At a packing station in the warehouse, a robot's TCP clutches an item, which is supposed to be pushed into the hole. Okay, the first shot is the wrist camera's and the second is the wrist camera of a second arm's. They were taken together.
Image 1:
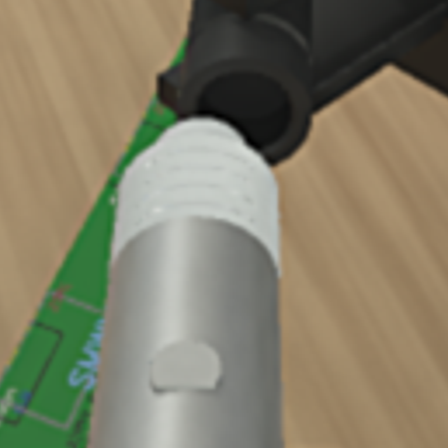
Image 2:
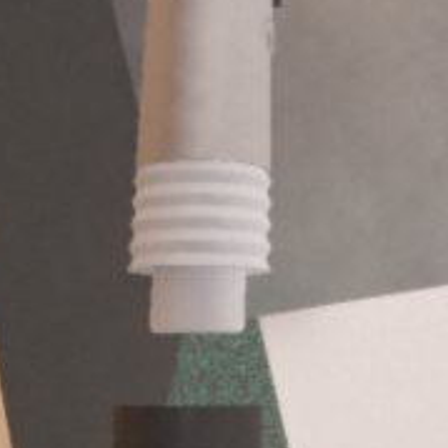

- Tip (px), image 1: [200, 157]
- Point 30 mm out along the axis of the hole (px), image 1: [228, 337]
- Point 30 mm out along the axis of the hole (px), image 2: [202, 114]
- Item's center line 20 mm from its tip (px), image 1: [193, 309]
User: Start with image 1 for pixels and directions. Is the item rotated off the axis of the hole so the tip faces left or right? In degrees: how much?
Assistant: 3 degrees left
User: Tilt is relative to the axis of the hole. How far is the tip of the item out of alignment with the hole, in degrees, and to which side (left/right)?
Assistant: 3 degrees, left
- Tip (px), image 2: [196, 332]
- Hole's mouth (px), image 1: [244, 115]
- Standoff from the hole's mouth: 7 mm
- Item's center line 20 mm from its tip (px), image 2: [204, 146]
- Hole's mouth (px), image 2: [188, 405]
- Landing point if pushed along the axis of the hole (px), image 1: [205, 114]
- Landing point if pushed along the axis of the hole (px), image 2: [193, 405]
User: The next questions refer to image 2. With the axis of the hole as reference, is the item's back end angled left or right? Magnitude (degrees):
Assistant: 0 degrees
